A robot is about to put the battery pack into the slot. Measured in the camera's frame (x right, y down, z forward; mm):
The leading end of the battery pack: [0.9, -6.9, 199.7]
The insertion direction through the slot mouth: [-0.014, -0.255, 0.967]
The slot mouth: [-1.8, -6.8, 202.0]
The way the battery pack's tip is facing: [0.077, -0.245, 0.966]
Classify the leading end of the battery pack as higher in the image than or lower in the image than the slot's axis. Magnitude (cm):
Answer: higher, 0.07 cm
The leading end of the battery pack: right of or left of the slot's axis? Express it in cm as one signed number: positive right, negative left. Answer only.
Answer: 0.28
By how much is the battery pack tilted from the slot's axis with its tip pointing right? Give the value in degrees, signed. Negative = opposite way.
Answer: 5.2
